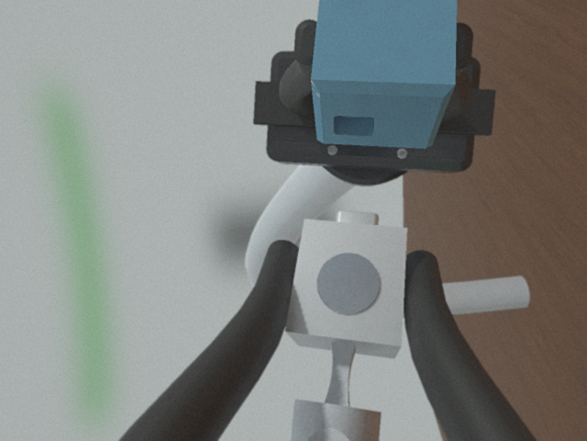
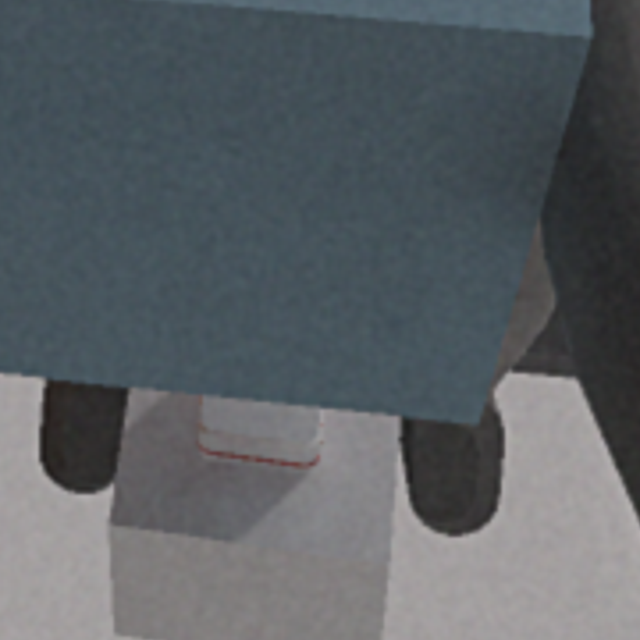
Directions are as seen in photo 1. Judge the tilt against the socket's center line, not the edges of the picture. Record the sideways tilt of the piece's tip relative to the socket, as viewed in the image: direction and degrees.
Right, 2°
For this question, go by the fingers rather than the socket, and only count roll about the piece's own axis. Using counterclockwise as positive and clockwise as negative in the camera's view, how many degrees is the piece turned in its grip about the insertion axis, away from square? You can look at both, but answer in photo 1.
+3°
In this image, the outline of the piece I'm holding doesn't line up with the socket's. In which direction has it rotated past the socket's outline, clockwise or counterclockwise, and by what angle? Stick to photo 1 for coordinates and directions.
Counterclockwise, 3°.
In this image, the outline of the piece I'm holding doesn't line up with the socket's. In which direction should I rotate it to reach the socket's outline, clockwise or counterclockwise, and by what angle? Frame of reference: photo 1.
Clockwise, 3°.
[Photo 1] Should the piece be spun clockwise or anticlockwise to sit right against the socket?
clockwise
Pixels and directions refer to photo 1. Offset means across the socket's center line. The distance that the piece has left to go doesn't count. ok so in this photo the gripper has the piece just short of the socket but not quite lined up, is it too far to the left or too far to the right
too far to the right
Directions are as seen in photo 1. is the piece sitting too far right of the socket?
yes
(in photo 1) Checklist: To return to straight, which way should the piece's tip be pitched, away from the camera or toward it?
The tip should be pitched 3° toward the camera.
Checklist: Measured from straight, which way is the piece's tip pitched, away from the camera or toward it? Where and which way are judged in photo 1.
The tip is pitched 3° away from the camera.
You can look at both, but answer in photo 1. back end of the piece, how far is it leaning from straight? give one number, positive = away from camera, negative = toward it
-3°
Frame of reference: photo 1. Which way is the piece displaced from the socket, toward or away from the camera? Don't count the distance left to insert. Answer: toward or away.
toward
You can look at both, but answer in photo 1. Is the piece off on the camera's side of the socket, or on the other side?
the camera's side
